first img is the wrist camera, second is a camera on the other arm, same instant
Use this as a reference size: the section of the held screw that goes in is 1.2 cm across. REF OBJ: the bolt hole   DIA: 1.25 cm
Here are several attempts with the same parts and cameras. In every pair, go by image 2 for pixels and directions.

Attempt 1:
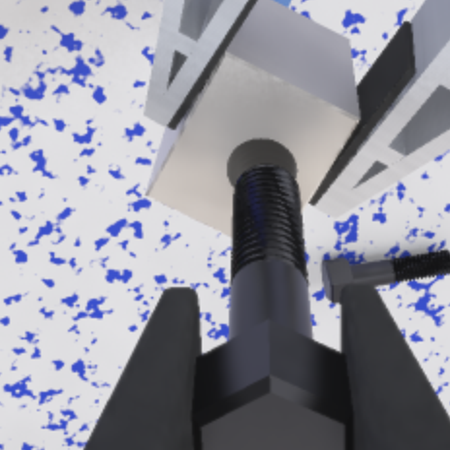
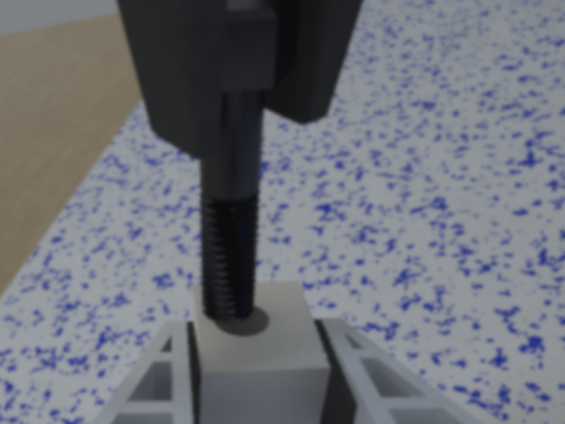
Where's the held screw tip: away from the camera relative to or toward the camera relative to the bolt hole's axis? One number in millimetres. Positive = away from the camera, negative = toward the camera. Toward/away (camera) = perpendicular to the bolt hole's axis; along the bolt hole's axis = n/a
3
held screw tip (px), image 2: [227, 309]

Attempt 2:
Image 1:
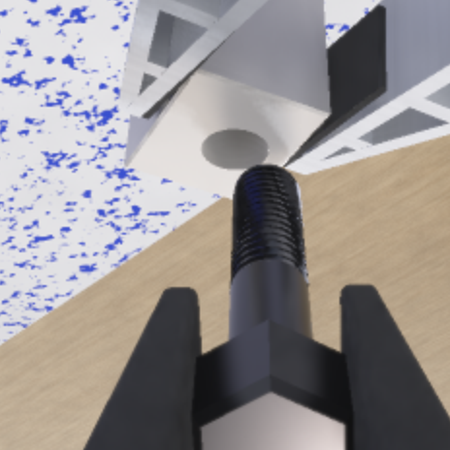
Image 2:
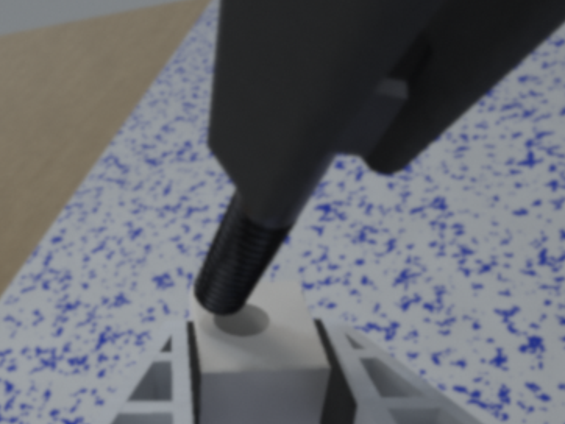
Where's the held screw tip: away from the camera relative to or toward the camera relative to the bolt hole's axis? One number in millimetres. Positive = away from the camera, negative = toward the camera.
-3
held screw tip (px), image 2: [219, 292]

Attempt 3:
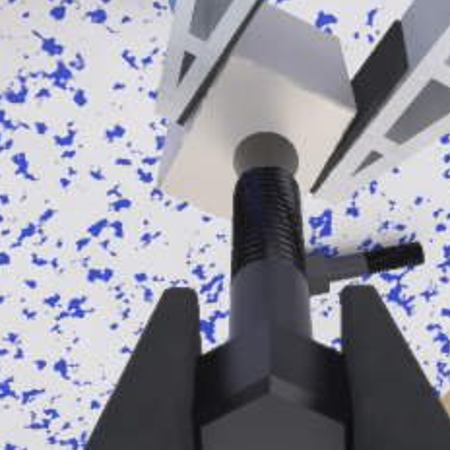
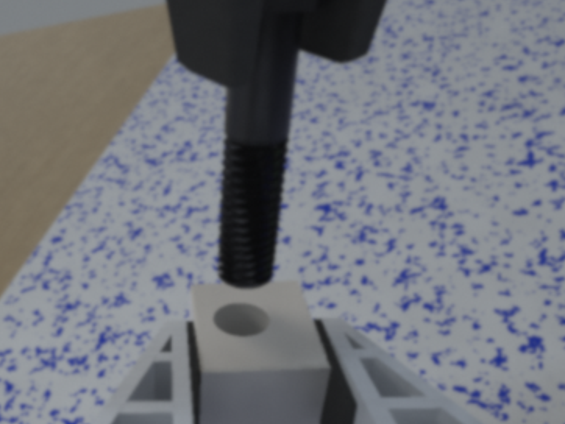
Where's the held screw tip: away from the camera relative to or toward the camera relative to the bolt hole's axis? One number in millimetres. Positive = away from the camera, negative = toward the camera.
0
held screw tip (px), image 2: [245, 274]

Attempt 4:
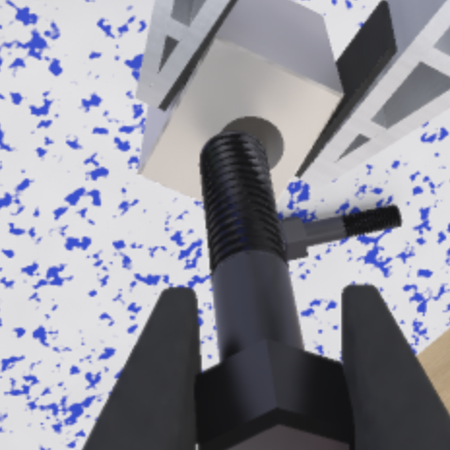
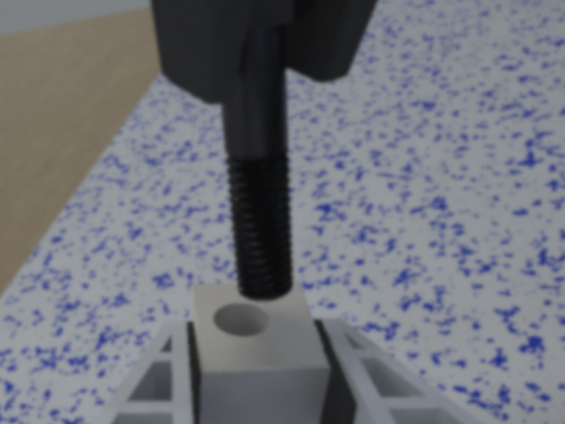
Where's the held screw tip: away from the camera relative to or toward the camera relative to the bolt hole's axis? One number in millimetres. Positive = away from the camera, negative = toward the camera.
0
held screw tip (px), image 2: [265, 288]
